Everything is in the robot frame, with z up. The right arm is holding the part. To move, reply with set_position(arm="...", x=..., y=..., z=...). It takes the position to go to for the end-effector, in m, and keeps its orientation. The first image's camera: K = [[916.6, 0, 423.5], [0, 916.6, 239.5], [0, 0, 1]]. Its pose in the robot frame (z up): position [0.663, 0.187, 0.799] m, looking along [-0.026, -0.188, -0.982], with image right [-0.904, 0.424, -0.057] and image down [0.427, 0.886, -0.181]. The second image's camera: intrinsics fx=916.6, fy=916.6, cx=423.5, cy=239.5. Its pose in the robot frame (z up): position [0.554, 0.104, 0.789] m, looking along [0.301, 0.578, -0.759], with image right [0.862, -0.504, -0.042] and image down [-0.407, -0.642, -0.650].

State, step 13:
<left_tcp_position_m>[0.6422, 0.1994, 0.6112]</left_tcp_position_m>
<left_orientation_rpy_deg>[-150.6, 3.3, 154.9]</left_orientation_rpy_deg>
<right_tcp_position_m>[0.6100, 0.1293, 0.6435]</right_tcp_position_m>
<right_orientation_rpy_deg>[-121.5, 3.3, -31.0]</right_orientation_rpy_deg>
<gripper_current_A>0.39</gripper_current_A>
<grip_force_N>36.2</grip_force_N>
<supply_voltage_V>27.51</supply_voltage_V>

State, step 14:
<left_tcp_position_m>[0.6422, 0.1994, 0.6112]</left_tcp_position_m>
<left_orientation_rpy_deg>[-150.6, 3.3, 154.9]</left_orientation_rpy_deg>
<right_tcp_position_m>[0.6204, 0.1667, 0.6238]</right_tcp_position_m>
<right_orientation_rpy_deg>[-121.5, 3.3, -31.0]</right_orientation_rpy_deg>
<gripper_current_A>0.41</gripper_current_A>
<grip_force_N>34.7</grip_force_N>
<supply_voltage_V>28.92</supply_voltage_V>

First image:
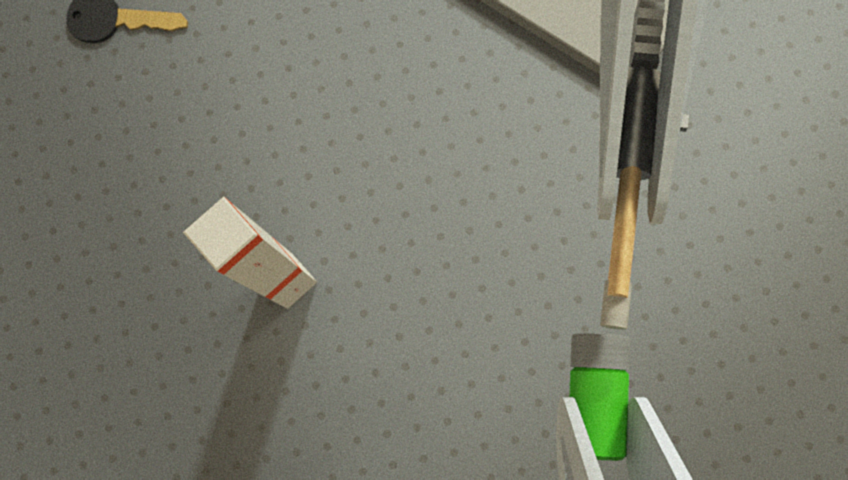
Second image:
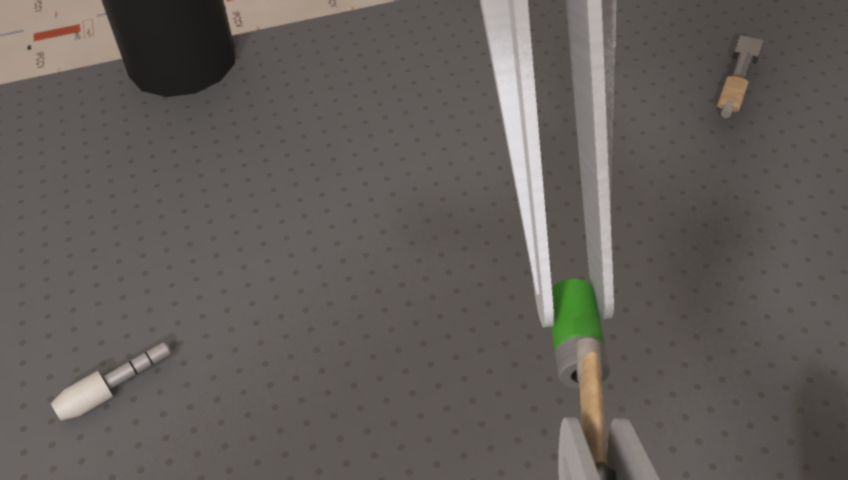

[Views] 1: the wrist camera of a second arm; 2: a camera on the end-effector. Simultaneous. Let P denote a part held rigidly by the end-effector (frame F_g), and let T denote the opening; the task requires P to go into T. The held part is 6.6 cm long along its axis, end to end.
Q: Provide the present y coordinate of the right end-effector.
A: 0.1667

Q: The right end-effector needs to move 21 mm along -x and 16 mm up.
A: set_position(arm="right", x=0.5994, y=0.1667, z=0.6398)
